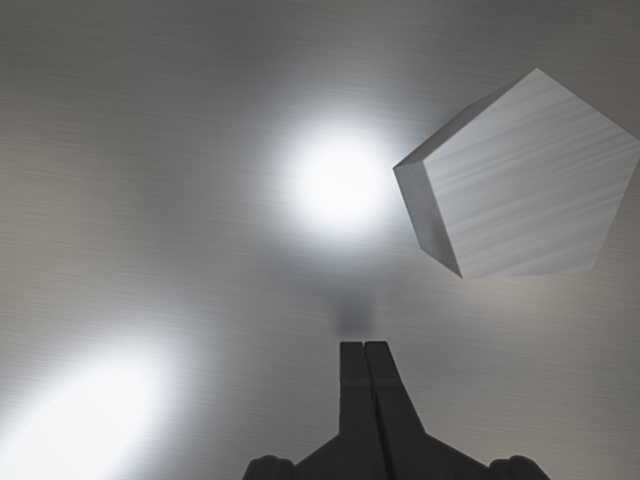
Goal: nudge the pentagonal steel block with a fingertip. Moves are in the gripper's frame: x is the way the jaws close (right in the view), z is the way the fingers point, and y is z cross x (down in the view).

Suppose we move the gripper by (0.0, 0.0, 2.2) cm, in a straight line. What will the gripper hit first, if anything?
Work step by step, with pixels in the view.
Path of the gripper's tip: (363, 363) to (356, 330)
Height above the table: 1.6 cm to -0.6 cm
After 1.6 cm, a finger hits the table at (360, 321).
Answer: The table
